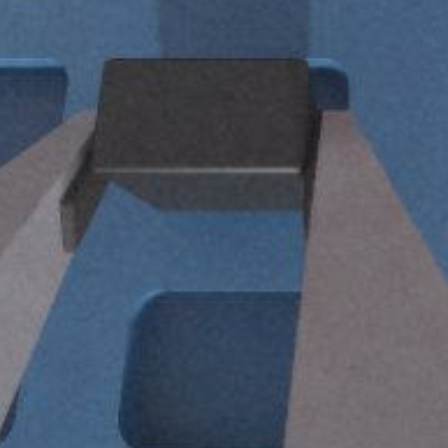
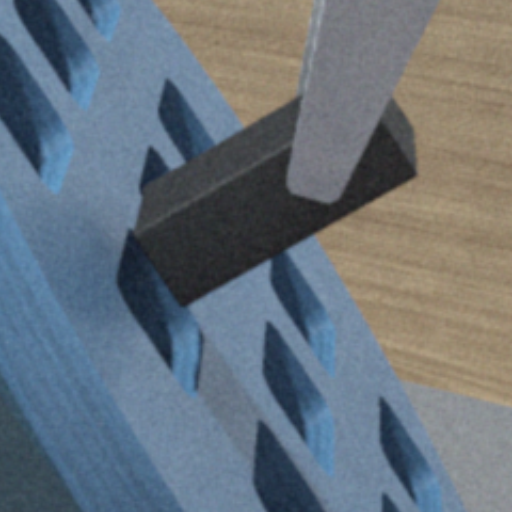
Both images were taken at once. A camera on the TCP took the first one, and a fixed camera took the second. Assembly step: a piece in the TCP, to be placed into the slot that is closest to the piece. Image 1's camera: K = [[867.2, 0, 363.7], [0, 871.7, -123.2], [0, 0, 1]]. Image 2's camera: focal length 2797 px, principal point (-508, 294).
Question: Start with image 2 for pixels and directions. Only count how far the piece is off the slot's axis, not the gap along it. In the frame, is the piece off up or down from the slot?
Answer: up

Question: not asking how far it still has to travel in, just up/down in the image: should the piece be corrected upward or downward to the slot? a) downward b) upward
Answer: a

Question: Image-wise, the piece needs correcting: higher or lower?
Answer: Lower

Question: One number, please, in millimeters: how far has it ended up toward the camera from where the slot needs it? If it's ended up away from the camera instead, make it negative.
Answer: +1.6 mm
